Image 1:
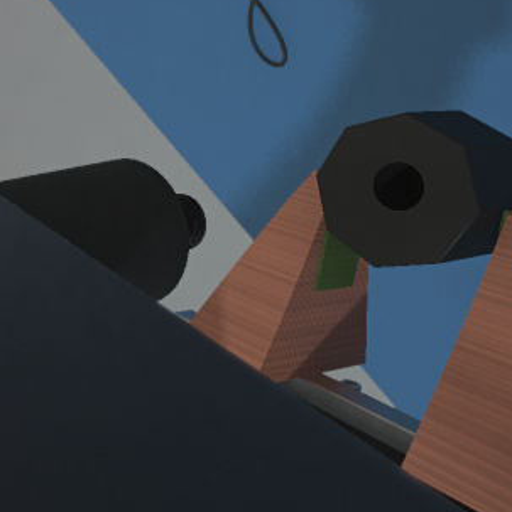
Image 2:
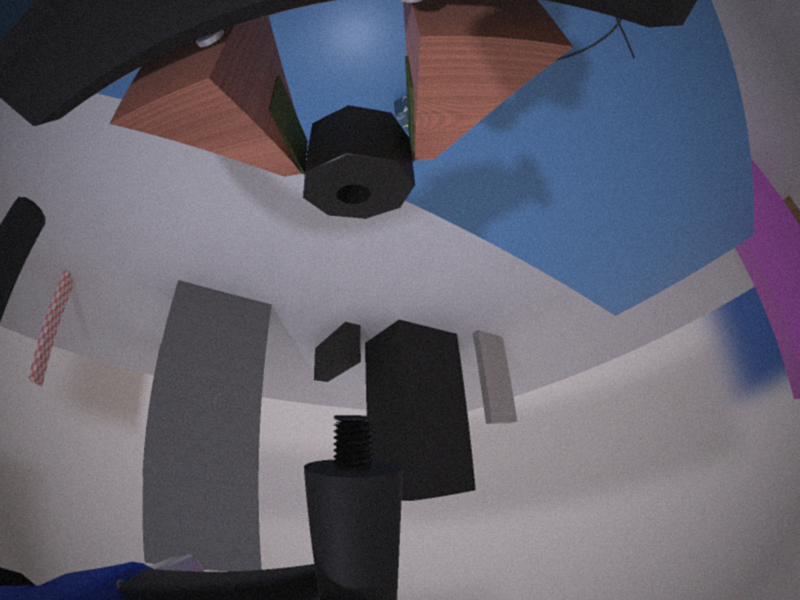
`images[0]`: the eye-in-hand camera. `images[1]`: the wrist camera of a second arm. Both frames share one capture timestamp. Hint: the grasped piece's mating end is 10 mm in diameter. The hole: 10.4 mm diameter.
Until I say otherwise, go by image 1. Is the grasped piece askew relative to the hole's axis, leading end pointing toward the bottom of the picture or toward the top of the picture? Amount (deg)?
up, 3°

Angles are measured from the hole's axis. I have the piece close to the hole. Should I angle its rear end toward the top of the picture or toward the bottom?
Top

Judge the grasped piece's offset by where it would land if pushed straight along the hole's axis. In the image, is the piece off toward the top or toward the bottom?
Bottom

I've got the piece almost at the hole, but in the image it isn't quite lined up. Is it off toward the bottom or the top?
bottom

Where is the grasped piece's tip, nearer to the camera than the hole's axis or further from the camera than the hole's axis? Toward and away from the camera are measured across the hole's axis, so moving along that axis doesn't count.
nearer

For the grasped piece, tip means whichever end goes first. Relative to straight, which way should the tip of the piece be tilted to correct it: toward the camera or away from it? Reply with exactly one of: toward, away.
toward

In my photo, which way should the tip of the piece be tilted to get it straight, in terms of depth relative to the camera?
Toward the camera
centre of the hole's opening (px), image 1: [397, 186]
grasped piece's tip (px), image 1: [184, 221]
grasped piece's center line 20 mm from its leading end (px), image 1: [96, 237]
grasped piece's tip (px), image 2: [352, 415]
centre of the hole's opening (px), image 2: [353, 194]
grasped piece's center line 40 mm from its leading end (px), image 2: [356, 562]
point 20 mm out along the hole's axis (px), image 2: [354, 254]
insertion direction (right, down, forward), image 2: [-0.07, -0.96, 0.28]
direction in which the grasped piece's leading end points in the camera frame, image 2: [-0.01, -0.95, 0.30]
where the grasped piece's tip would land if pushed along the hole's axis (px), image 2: [346, 192]
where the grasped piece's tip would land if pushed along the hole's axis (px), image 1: [405, 194]
